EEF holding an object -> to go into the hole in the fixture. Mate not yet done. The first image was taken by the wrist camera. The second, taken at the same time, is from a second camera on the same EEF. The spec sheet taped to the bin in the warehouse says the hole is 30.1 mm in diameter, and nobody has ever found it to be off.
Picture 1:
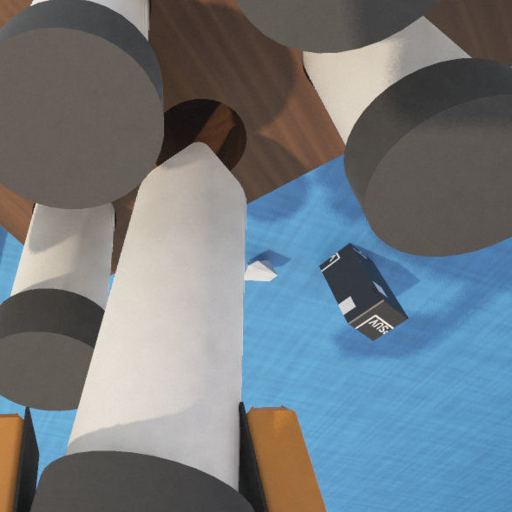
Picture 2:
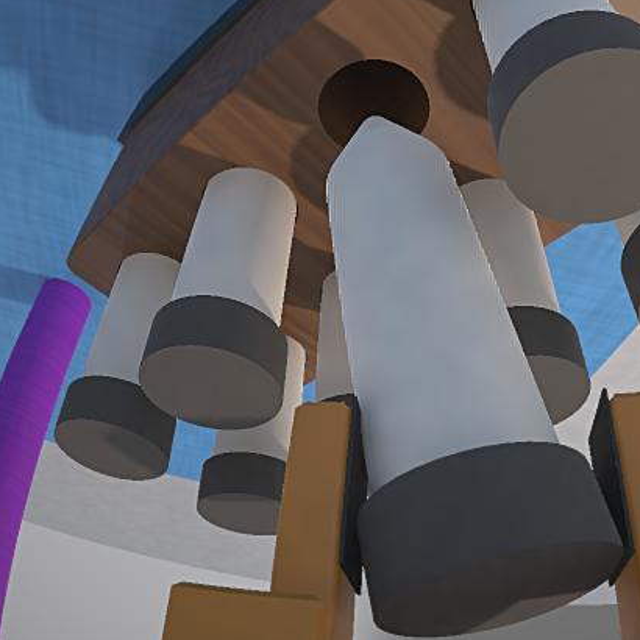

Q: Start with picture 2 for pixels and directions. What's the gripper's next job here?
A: Swing the object's rear end 8° to the left and 2° further from the camera, pivoting on its leading end. Move the object 1.2 mm nearer to the camera. Then guide it straight in.

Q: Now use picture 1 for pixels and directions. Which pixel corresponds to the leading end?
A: x=198, y=152

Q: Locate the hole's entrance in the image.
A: x=197, y=143

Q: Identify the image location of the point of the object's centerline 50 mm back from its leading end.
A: x=181, y=267

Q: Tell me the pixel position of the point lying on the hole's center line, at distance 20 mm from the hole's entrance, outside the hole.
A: x=202, y=179

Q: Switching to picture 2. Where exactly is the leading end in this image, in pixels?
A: x=374, y=128

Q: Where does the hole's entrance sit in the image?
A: x=373, y=109

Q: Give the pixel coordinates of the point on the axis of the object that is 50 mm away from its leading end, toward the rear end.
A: x=407, y=256

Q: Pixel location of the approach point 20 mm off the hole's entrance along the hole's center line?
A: x=372, y=152

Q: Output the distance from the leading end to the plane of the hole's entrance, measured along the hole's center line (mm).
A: 7.4 mm

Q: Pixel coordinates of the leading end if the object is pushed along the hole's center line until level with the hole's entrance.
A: x=375, y=113

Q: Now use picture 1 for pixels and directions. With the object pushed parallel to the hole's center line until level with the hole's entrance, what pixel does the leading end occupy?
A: x=197, y=140
